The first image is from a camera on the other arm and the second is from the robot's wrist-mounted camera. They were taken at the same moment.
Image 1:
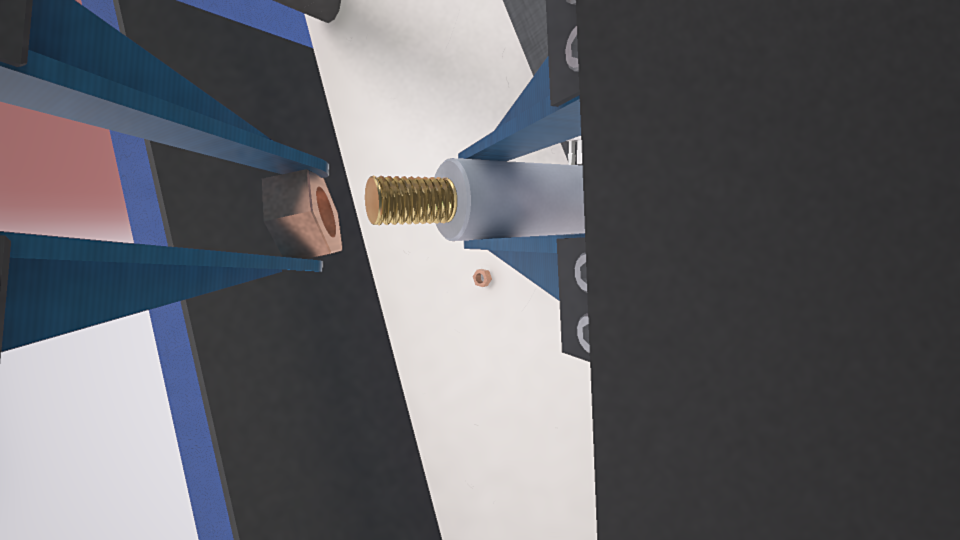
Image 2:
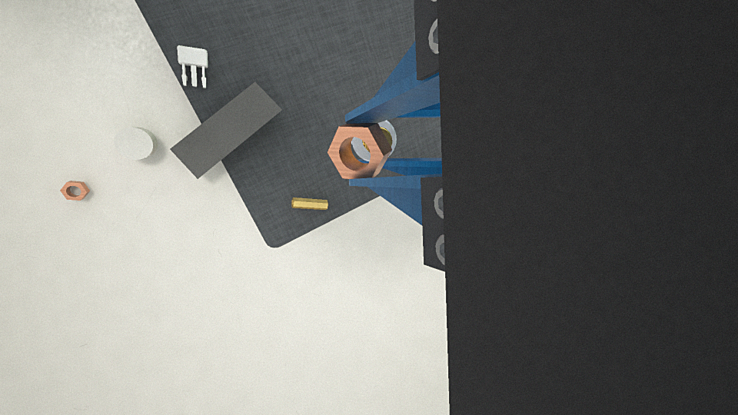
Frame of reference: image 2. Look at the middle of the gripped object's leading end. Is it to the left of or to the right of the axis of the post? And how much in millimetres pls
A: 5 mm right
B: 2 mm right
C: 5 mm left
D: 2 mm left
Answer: C
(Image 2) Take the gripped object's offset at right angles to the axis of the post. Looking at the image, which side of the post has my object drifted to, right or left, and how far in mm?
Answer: Left, 5 mm
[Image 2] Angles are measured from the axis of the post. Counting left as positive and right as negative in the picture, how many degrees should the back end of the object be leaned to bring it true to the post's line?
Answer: -26°
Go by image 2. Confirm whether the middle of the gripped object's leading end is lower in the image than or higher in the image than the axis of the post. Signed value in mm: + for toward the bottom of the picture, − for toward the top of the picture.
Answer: 2
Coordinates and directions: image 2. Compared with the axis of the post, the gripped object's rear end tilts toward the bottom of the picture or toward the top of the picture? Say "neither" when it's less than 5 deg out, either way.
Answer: down
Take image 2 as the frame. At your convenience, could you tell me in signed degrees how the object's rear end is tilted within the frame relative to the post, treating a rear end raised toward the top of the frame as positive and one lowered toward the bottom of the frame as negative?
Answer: -10°
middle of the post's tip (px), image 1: (371, 200)
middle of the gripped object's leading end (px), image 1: (326, 212)
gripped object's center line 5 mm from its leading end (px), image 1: (301, 217)
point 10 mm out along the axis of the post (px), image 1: (317, 201)
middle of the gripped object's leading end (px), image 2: (365, 147)
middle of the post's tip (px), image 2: (378, 141)
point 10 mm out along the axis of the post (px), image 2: (381, 142)
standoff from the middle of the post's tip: 8 mm
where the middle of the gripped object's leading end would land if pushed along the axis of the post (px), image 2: (364, 146)
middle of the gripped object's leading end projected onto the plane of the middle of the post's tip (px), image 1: (364, 211)
